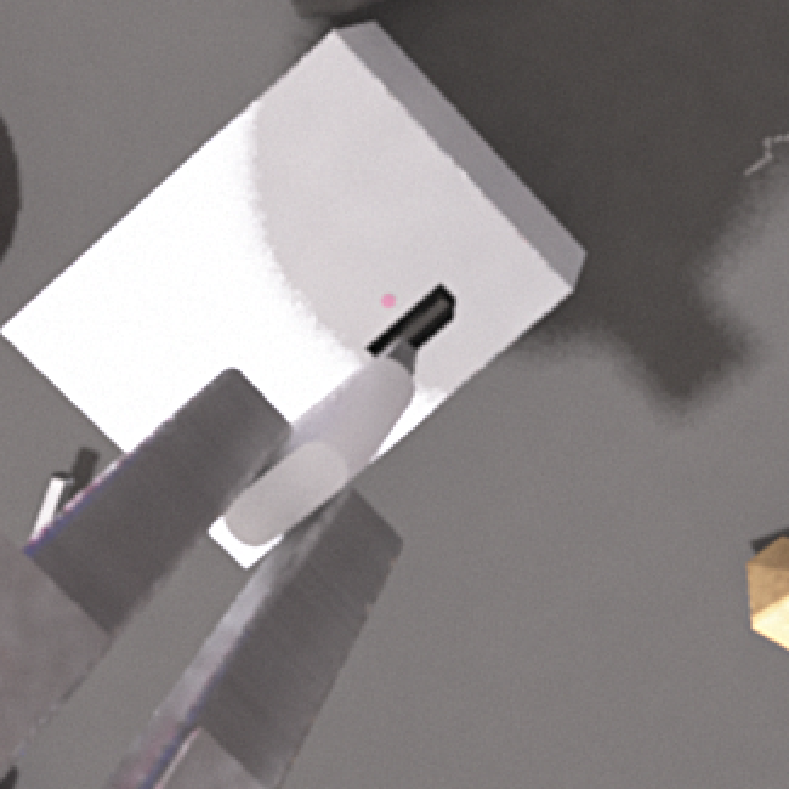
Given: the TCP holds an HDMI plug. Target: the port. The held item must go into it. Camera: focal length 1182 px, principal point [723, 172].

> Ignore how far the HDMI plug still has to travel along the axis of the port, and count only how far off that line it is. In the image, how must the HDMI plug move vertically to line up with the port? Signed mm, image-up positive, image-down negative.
-1.0 mm
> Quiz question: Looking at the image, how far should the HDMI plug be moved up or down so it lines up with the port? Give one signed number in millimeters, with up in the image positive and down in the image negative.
-1.0 mm
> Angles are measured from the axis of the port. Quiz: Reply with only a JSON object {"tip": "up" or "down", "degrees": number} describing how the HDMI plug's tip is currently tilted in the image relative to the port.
{"tip": "up", "degrees": 3}
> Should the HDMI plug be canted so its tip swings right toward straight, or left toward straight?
Left
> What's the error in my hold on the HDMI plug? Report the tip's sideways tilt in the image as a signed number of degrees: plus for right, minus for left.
3°
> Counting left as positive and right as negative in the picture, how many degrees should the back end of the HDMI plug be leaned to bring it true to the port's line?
-3°
